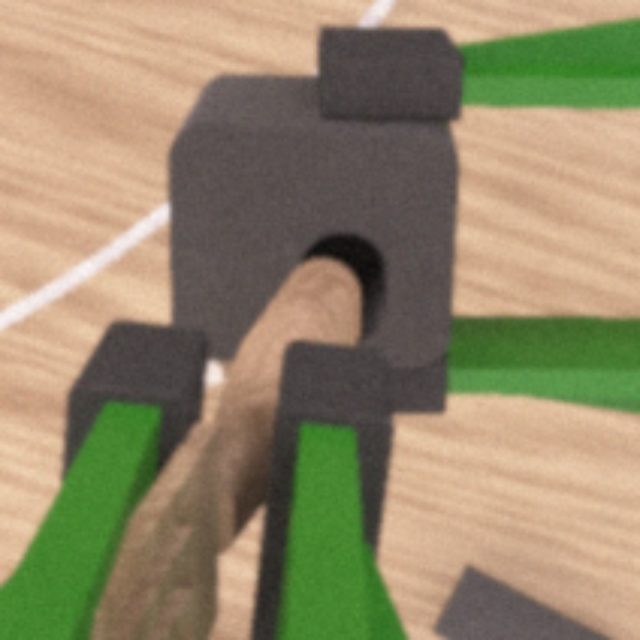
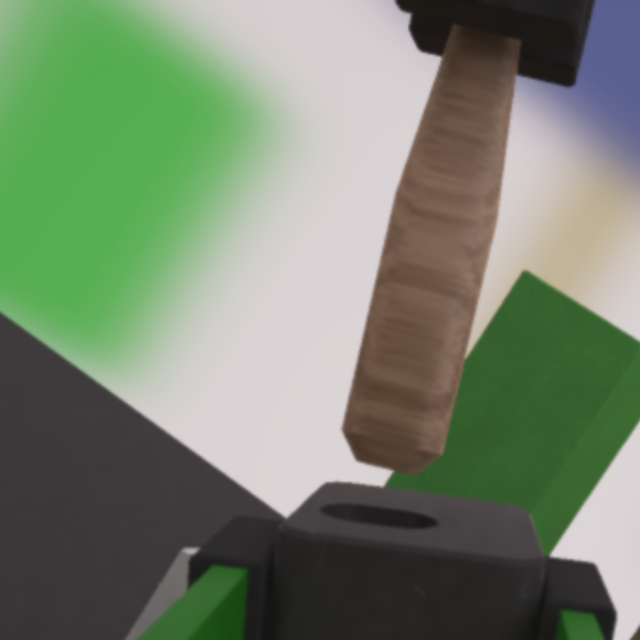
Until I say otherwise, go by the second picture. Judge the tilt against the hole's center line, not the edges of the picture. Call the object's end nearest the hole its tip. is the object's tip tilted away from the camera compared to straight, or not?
no
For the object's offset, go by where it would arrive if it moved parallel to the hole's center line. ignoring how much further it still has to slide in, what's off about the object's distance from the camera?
it's too far
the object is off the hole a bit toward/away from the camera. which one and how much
away, 2.3 mm
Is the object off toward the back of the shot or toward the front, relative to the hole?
Toward the back
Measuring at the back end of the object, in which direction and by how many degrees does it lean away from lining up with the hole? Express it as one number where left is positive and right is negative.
-6°
